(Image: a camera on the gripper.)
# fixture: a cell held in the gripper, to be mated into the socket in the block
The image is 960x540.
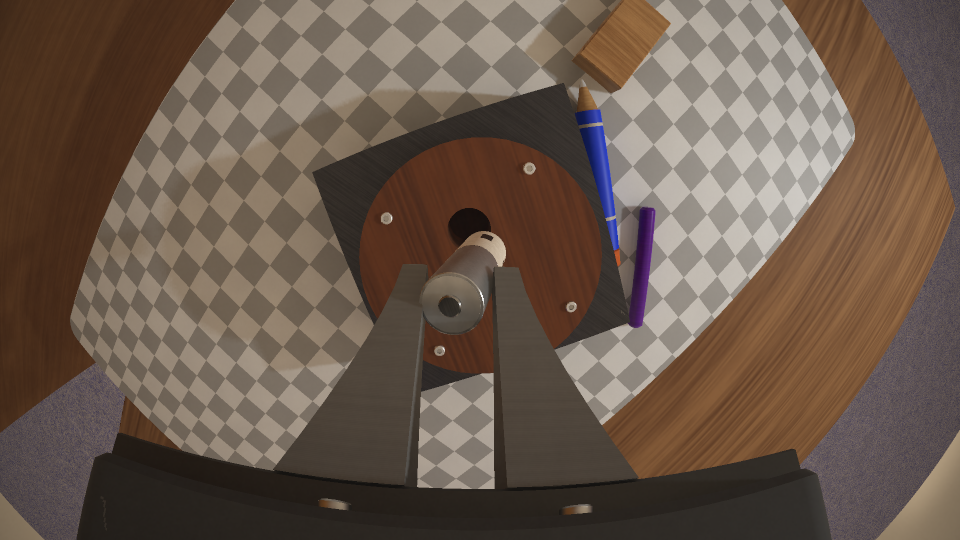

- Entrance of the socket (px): (469, 229)
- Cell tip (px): (484, 252)
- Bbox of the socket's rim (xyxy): [447, 207, 490, 250]
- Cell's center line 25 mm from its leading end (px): (471, 273)
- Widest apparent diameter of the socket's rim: 44 px
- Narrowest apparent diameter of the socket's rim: 43 px
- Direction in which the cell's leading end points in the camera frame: [0.15, -0.26, 0.95]
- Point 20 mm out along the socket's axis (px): (469, 239)
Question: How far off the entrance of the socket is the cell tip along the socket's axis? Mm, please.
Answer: Hard to tell from nearly end-on: about 17 to 35 mm. A look from the side would settle it.
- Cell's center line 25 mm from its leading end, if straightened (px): (488, 272)
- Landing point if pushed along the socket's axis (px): (481, 237)
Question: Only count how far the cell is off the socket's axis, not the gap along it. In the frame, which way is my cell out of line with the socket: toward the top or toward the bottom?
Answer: bottom
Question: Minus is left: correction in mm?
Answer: -4.6 mm
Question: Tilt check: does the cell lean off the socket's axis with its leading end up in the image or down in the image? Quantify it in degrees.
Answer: 1° up
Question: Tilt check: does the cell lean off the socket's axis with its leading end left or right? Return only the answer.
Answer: Right
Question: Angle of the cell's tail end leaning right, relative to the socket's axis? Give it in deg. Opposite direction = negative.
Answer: -11
